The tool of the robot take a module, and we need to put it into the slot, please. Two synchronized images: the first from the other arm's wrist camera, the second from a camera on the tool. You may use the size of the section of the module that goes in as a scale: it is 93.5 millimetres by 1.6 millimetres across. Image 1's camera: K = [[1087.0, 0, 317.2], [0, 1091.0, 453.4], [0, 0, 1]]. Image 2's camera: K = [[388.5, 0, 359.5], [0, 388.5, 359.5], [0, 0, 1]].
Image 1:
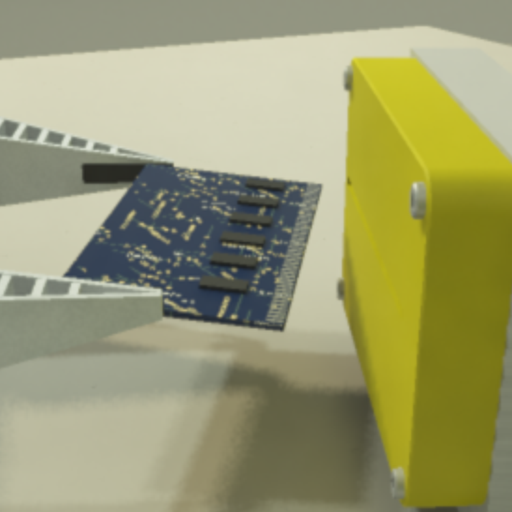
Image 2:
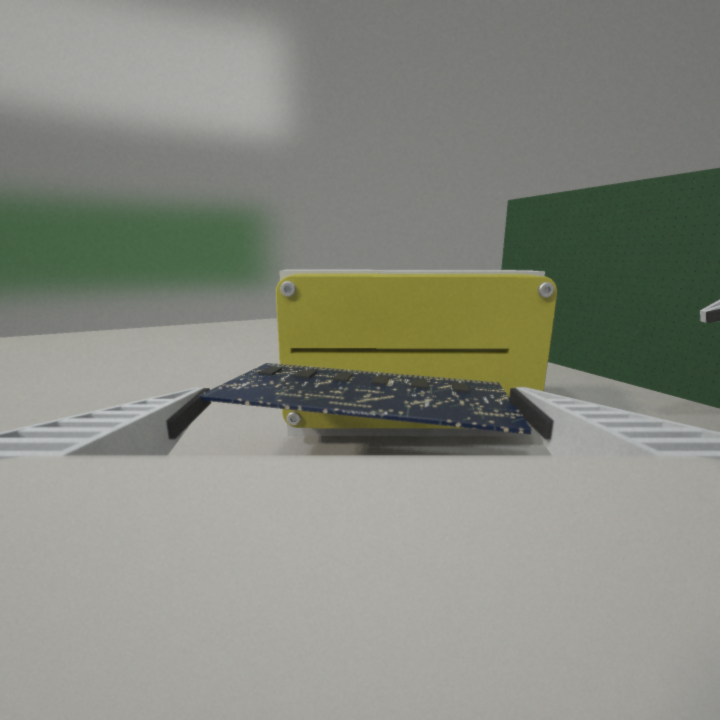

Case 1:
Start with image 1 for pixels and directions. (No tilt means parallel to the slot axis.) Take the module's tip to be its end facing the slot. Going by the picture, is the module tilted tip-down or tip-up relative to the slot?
tip-down

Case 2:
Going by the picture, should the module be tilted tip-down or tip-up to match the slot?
tip-up

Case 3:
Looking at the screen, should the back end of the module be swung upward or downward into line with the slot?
downward

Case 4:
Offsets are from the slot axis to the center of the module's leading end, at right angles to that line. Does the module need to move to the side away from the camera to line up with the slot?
No

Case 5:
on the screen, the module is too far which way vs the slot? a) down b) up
a

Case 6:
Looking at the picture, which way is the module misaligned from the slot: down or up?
Down

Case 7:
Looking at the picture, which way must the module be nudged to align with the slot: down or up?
Up

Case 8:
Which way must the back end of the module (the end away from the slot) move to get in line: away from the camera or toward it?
Toward it
